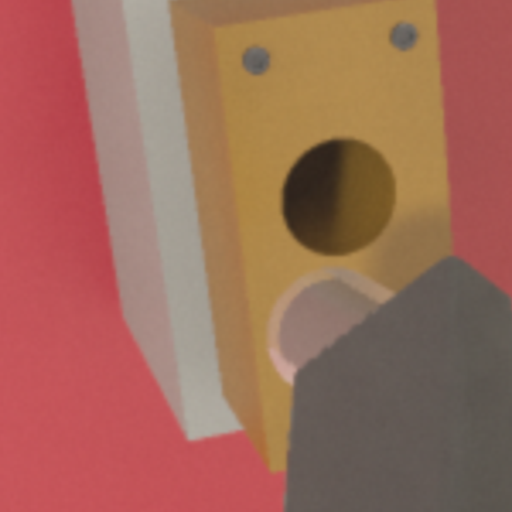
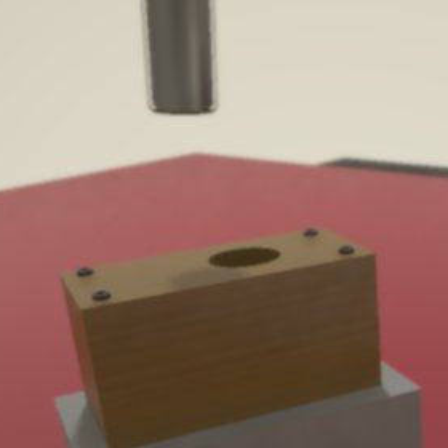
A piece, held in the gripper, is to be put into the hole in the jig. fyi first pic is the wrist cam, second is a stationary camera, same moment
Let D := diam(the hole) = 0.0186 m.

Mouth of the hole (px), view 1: [339, 197]
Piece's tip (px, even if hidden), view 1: [327, 329]
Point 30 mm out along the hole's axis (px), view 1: [402, 249]
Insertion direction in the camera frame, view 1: [-0.25, -0.36, 0.90]
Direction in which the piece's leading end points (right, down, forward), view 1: [-0.30, -0.28, 0.91]
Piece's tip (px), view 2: [183, 110]
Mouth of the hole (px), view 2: [244, 257]
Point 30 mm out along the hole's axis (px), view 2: [230, 135]
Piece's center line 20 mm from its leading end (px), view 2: [179, 22]
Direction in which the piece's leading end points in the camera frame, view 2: [-0.03, 0.90, 0.43]
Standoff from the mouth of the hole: 3.55 cm
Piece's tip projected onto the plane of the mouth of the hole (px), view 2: [202, 251]
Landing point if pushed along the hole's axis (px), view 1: [262, 258]
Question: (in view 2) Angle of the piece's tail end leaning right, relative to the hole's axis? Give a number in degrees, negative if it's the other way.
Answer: 5
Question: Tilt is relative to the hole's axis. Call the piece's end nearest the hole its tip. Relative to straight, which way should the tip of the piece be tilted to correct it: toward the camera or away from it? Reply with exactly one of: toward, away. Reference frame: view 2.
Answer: toward
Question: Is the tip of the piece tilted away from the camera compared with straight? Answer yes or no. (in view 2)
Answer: yes
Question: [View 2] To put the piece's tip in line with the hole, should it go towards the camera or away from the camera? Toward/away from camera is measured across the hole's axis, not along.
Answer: Towards
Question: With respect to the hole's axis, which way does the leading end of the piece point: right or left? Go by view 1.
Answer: Left
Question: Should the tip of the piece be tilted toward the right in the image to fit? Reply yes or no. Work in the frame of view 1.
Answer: yes
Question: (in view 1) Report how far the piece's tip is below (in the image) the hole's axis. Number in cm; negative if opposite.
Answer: 0.87
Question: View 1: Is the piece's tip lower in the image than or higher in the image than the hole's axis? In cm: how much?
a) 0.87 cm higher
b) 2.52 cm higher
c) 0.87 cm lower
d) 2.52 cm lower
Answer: c
